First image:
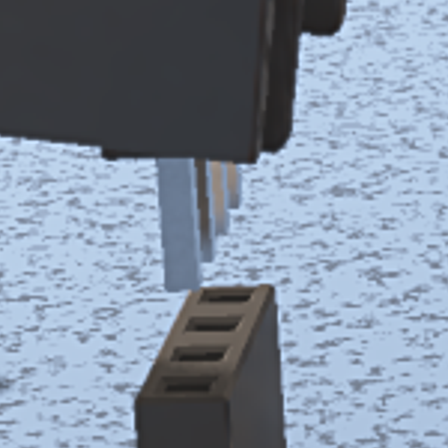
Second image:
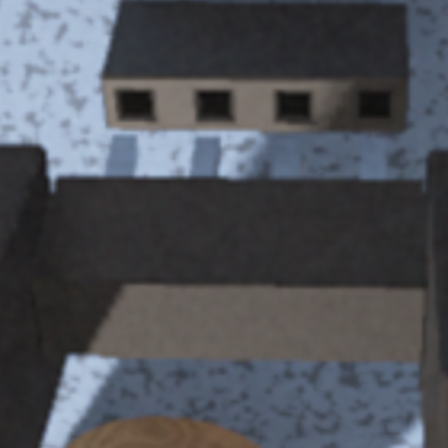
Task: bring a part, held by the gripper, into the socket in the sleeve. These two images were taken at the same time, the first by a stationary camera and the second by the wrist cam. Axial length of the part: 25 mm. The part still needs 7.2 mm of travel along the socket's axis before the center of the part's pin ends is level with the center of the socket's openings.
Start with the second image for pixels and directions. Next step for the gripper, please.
It's lined up and straight, so guide it straight in.
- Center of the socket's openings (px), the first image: (207, 338)
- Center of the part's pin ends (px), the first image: (205, 244)
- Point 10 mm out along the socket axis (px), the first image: (198, 208)
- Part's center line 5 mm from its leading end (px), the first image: (201, 179)
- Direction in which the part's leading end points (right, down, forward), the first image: [0.06, 0.97, 0.24]
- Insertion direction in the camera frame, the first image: [0.06, 0.97, 0.24]
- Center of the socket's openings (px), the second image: (255, 106)
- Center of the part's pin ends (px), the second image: (249, 146)
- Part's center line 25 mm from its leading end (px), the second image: (229, 322)
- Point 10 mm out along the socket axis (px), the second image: (248, 166)
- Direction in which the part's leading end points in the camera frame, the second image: [0.03, -0.63, 0.77]
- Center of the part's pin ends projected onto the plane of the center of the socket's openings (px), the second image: (254, 103)
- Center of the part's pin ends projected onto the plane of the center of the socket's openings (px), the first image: (212, 337)
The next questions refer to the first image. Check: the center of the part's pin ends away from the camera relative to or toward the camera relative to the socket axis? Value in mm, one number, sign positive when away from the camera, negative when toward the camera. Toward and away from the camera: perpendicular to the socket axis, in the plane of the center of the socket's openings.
0.0
